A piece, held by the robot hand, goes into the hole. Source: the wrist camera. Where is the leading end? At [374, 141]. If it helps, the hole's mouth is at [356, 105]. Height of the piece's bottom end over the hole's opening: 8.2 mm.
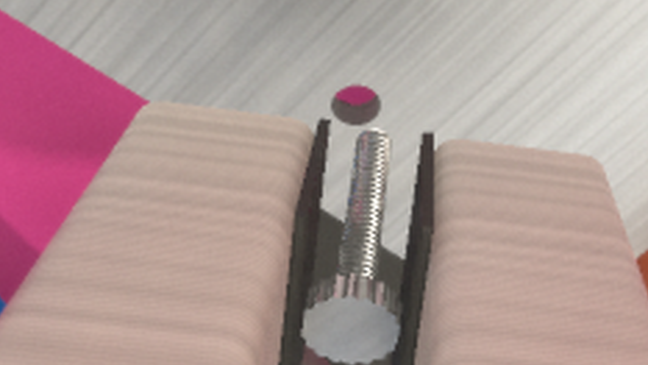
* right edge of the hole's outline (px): [381, 104]
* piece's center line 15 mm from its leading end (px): [357, 274]
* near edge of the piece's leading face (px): [373, 127]
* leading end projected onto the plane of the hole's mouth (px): [370, 83]

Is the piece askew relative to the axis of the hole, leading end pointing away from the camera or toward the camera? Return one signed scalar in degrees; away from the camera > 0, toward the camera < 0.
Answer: -3

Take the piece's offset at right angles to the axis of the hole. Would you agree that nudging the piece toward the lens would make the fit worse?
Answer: Yes

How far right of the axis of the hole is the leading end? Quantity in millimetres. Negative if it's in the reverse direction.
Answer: 1.4

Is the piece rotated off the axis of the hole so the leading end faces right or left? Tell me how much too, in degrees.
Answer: 7° right

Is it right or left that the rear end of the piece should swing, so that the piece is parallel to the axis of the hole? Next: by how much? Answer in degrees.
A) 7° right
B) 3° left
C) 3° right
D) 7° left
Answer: A
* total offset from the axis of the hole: 2.6 mm
